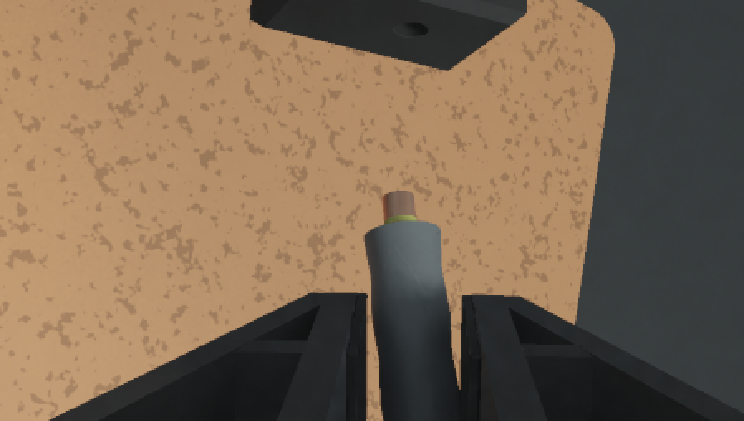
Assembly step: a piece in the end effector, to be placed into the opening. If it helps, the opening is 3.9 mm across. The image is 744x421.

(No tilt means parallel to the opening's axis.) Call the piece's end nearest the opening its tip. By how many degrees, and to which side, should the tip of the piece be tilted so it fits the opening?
7° to the right
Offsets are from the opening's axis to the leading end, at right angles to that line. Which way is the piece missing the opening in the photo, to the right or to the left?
It's missing it to the left.
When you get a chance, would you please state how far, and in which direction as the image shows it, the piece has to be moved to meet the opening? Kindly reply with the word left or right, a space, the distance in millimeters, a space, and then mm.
right 1 mm
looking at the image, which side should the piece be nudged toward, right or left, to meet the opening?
right
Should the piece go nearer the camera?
Yes
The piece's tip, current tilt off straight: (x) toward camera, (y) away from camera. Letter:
y
